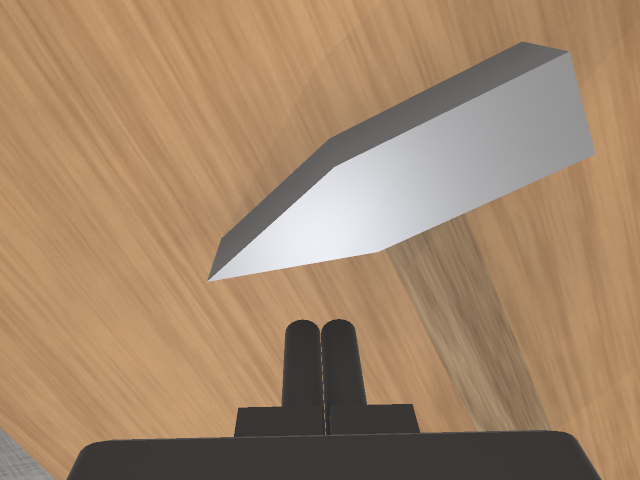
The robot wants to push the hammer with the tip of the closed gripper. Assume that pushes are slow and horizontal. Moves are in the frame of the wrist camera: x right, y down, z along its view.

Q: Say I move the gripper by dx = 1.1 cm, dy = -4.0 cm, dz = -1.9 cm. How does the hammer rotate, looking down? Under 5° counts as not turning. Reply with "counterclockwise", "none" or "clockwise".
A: clockwise

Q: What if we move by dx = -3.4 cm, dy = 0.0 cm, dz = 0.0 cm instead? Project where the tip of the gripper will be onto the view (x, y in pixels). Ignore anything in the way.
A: (226, 334)
